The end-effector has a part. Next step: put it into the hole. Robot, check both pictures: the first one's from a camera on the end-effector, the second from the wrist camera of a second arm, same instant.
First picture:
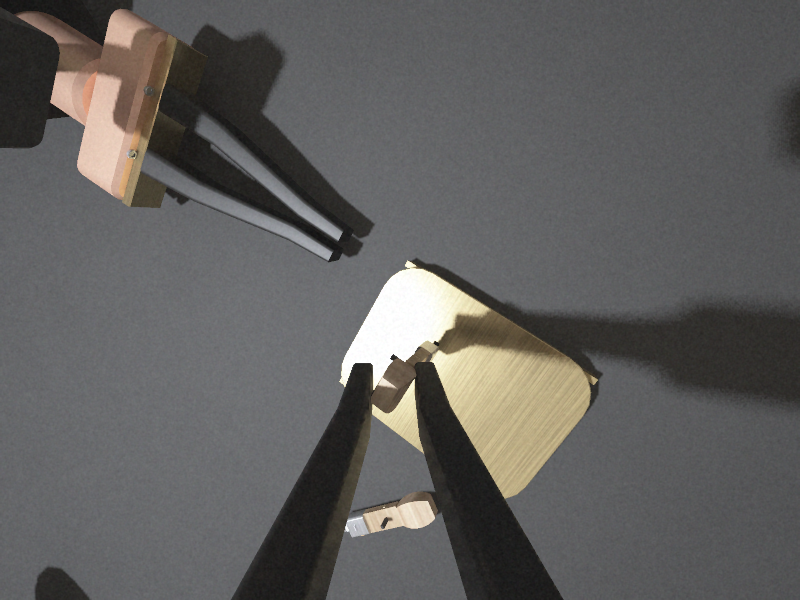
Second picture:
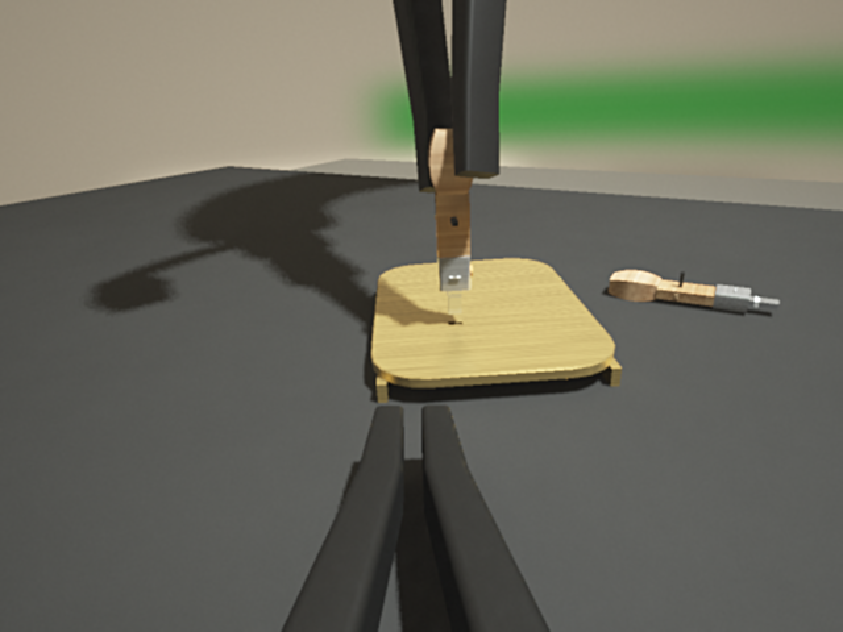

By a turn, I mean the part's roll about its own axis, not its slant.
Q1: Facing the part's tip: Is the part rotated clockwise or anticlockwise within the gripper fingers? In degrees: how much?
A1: 31° anticlockwise
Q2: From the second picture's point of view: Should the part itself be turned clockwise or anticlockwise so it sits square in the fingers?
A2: Anticlockwise
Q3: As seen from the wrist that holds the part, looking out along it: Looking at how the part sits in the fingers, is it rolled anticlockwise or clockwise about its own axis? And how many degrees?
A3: 31° clockwise
